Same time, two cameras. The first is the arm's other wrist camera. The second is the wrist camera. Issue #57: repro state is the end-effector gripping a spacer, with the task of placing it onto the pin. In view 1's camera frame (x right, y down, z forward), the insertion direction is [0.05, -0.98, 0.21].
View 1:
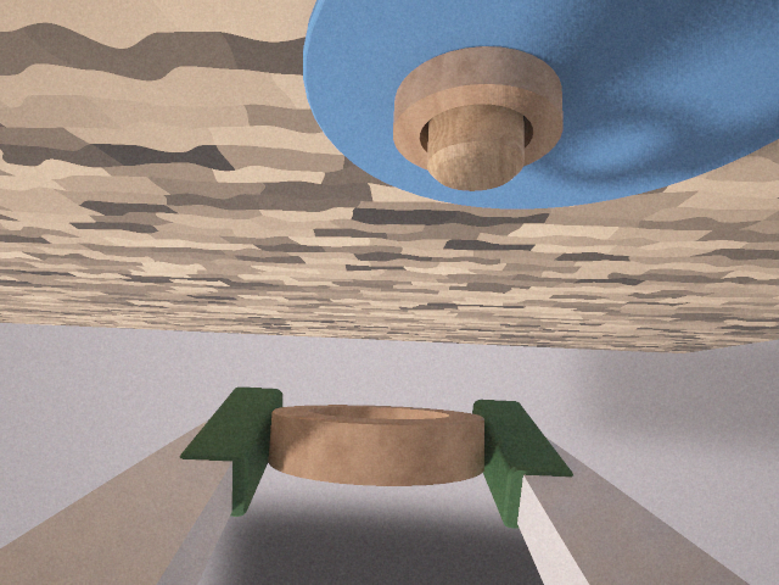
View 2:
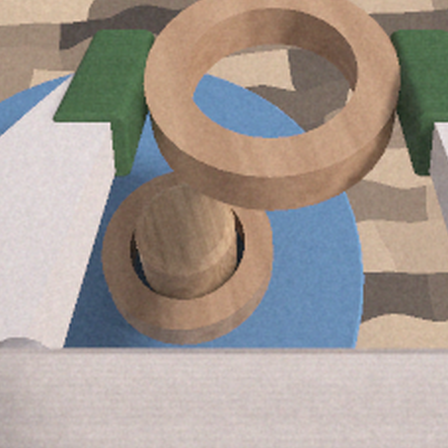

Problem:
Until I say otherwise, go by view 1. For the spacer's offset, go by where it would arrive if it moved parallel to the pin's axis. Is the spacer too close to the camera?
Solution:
Yes.

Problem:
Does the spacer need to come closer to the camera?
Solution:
No.

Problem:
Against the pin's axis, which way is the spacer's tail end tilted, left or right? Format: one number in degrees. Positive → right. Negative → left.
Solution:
0.7

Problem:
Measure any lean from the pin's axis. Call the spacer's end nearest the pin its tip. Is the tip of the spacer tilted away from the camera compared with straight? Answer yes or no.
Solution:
no
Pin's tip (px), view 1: (474, 174)
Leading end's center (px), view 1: (378, 412)
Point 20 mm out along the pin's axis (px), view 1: (473, 250)
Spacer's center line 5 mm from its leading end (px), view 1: (377, 437)
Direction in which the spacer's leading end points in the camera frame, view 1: [0.04, -0.98, 0.18]
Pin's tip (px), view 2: (184, 223)
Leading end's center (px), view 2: (272, 103)
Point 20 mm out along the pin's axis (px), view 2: (176, 178)
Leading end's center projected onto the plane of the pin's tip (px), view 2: (272, 257)
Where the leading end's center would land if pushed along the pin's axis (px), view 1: (393, 150)

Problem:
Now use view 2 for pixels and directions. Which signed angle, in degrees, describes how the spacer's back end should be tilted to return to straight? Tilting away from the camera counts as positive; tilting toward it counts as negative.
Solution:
-2.0°

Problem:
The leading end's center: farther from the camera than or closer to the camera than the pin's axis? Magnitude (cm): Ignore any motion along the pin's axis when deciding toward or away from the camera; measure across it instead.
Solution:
Closer, 1.12 cm

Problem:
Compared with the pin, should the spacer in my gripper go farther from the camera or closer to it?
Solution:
It should go farther from the camera.
